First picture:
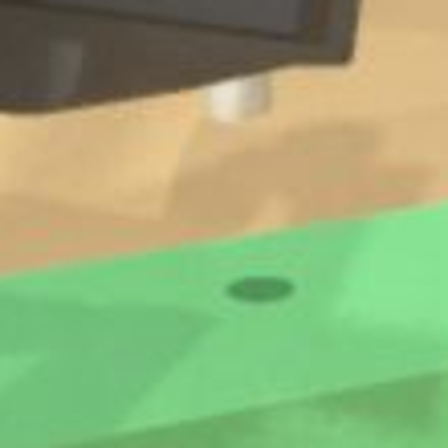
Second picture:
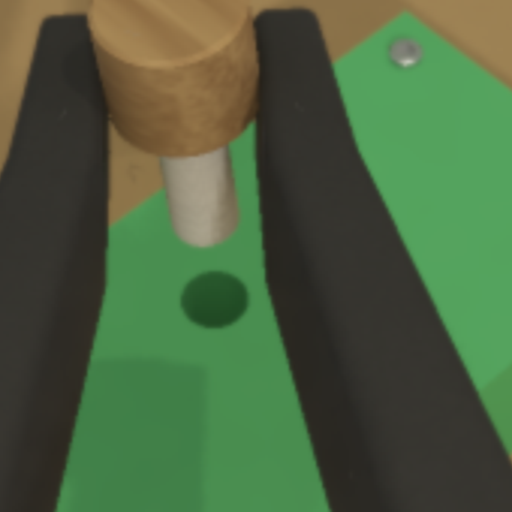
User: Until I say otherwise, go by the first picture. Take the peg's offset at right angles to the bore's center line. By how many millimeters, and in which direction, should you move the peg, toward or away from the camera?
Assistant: 6 mm away from the camera
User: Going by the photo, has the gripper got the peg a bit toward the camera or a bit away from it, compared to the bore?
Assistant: A bit toward the camera, 6 mm.
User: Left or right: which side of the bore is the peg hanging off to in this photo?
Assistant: left
